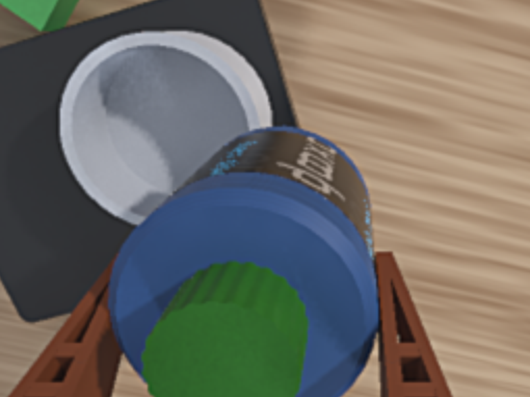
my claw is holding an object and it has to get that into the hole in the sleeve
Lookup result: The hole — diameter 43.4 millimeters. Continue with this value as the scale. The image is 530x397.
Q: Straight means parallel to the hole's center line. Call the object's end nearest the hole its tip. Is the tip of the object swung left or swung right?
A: It's swung right.

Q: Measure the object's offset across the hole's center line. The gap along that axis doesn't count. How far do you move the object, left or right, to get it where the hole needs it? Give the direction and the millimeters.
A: 29.9 mm left

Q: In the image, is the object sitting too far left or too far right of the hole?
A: Right

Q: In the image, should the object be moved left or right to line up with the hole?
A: Left

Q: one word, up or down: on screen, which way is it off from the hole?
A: down
